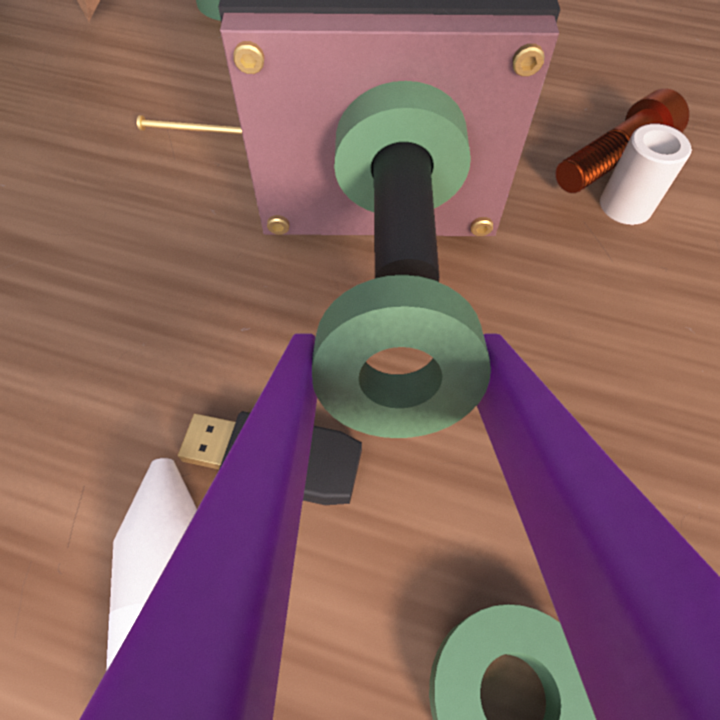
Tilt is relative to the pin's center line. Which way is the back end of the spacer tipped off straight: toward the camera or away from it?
The back end is tipped toward the camera.
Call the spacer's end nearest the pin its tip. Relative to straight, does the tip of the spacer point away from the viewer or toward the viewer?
away
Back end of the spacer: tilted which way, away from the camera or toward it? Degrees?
Toward the camera, 19°
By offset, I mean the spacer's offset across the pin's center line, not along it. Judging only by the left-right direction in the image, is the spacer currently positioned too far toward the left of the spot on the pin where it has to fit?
Yes
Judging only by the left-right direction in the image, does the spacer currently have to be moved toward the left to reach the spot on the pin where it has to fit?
No
